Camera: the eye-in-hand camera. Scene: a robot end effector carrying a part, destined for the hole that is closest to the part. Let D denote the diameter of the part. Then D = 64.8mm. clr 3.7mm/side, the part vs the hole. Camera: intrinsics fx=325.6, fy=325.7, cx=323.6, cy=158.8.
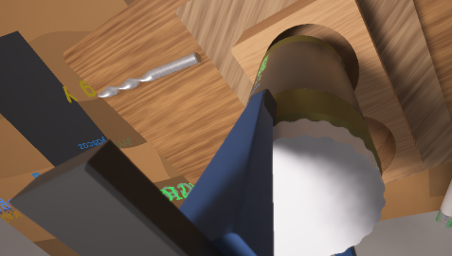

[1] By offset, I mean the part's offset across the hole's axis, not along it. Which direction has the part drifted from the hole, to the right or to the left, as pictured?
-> It has drifted to the left.
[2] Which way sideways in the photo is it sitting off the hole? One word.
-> left
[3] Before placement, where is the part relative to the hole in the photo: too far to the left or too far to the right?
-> It's too far to the left.
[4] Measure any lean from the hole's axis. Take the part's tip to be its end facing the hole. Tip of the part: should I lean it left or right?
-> Right.
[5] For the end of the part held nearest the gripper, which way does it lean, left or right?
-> right
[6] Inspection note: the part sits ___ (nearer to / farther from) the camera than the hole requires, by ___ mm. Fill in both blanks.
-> Farther from, 3.6 mm
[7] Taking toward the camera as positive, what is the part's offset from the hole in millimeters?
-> -3.6 mm
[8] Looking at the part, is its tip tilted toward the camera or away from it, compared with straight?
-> away
